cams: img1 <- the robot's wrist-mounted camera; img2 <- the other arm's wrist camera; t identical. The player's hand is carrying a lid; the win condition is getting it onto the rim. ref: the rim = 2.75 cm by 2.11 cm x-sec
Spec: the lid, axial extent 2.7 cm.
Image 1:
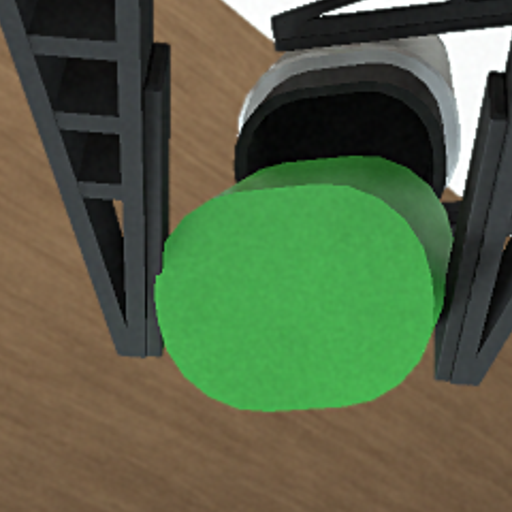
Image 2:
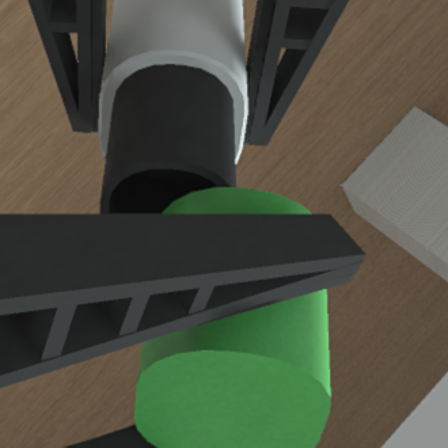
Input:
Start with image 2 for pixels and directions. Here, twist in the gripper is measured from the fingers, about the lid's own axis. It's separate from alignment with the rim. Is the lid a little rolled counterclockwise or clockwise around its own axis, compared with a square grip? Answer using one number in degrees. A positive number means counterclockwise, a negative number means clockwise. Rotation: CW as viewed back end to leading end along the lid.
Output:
12
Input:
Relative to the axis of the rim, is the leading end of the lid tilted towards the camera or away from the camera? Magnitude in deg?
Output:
6° towards
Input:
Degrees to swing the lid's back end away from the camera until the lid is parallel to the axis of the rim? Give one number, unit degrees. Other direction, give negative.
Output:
-6
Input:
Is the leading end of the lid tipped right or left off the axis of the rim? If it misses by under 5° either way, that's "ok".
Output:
ok
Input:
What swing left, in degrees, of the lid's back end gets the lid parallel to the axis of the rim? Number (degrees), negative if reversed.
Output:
-3
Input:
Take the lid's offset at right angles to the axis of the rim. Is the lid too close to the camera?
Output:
No.
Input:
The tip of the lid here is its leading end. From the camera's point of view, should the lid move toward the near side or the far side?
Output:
Toward the near side.
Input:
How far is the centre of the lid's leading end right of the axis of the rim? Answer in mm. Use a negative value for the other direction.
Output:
10.9
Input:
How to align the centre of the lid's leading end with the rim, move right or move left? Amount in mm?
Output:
10.9 mm left
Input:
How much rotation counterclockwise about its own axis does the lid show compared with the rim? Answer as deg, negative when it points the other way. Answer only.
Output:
0
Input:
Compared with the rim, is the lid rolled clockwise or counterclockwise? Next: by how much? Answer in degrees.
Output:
0°
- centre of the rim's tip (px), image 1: [339, 166]
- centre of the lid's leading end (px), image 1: [331, 256]
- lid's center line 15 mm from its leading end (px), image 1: [310, 279]
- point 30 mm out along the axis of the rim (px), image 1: [324, 211]
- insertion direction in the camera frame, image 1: [0.09, -0.25, 0.96]
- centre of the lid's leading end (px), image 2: [236, 253]
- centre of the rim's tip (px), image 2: [166, 225]
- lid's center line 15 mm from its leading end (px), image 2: [232, 338]
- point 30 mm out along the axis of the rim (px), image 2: [158, 393]
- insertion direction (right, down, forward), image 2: [0.07, -0.61, 0.79]
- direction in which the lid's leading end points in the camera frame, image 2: [0.13, -0.68, 0.72]
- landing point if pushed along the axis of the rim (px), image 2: [236, 241]
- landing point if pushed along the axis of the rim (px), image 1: [332, 252]
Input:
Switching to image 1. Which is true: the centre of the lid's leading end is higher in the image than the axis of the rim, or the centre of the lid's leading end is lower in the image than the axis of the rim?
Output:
lower
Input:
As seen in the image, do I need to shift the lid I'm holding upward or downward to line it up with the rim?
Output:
upward
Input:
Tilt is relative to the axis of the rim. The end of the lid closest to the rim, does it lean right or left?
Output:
It leans right.
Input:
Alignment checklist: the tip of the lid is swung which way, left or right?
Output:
right
